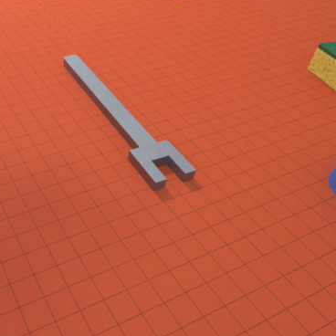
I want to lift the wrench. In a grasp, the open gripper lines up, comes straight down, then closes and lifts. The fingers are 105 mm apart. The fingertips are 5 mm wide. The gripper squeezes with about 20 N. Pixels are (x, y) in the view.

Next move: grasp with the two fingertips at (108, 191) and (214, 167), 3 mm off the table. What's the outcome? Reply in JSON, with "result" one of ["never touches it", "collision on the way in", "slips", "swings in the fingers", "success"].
{"result": "swings in the fingers"}
